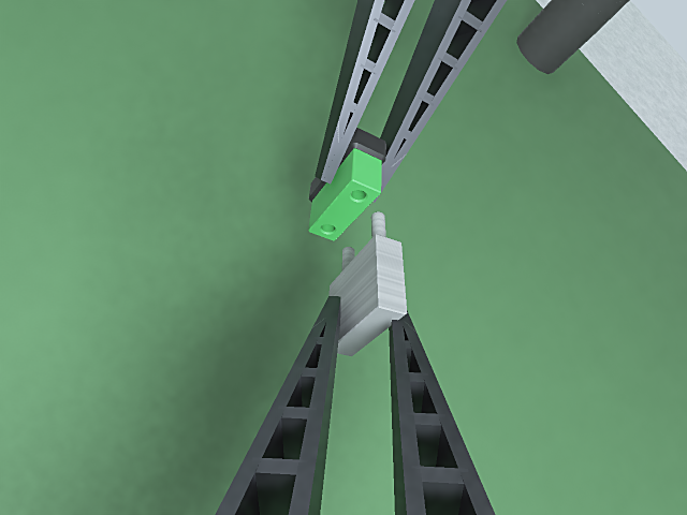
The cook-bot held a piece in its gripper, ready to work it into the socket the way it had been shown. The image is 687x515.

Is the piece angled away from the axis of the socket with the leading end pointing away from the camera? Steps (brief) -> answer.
If it were straight, the piece would be seen about 54° from end-on
It's seen about 51° from end-on
Its tail end leans 54 - 51 = 3° toward the camera, so its leading end points away from the camera
Answer: yes
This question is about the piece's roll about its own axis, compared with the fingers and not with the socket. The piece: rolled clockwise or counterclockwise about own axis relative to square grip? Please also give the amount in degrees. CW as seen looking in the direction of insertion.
28° clockwise
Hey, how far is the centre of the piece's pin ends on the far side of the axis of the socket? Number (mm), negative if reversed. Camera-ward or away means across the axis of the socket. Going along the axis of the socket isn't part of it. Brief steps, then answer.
Leading end at (362,233), socket at (342,213)
Gap along the axis ≈ 3.1 mm
Pushed straight in, it lands at (362,226)
Its miss has a component of 11.5 px away from the camera
Scale that way ≈ 1.67 px/mm
Offset = 11.5 / 1.67 = 6.9 mm
Answer: 6.9
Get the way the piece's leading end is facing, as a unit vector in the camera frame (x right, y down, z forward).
[0.00, -0.80, 0.60]
